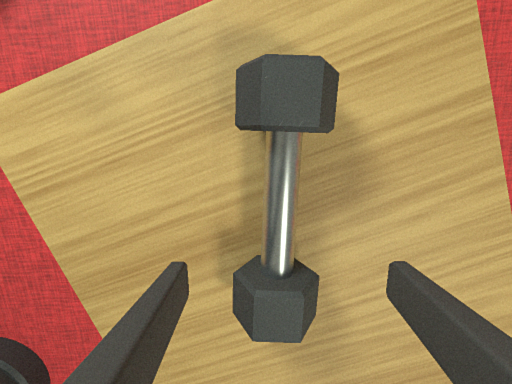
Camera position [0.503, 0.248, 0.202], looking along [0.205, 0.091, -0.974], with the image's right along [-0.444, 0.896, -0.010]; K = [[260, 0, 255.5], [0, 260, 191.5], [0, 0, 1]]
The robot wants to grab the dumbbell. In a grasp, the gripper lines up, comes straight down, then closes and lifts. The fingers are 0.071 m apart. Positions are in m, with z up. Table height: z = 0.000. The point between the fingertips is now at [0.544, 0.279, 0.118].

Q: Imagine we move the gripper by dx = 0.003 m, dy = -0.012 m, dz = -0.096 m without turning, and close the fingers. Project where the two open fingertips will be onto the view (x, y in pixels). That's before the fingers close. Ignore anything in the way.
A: [206, 201] and [305, 201]

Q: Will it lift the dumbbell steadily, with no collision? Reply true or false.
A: true

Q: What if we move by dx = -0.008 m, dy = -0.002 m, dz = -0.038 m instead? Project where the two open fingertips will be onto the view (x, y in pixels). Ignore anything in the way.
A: [211, 222] and [355, 221]

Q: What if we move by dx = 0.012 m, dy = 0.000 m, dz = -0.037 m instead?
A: [198, 257] and [339, 256]
